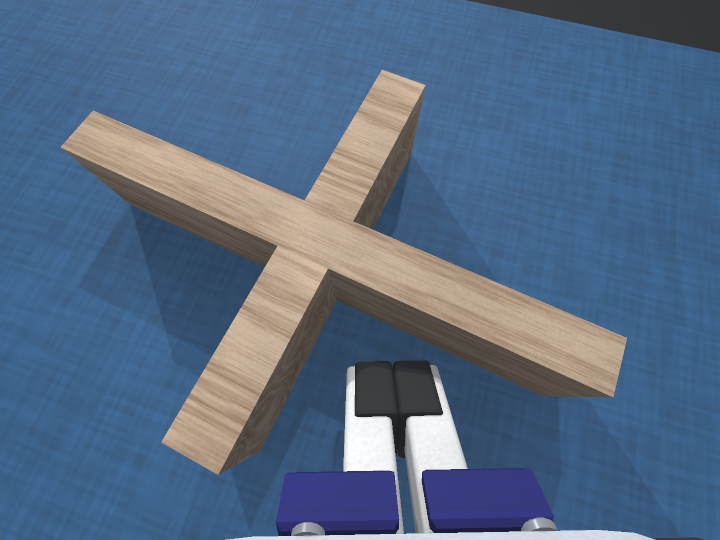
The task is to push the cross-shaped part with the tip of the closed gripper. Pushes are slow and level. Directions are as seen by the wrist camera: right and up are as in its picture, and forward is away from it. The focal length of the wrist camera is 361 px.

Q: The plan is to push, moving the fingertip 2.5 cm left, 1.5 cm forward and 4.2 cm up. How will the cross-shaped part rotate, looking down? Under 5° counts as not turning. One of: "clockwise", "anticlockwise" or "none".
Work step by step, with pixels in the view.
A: The push goes from (391, 382) to (312, 240).
In the view, it goes mostly up.
The center of mass is at (322, 256). Projected to the push's height, it's at (323, 260).
The push's line passes through the center of mass.
Pushing up, through the center of mass, slides it with almost no turn.
Answer: none

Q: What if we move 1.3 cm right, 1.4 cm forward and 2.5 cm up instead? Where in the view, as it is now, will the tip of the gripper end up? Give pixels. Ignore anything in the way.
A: (426, 294)

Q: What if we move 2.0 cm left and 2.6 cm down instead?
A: (324, 470)

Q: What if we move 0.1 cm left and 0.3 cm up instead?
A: (388, 372)

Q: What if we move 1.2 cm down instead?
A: (391, 424)
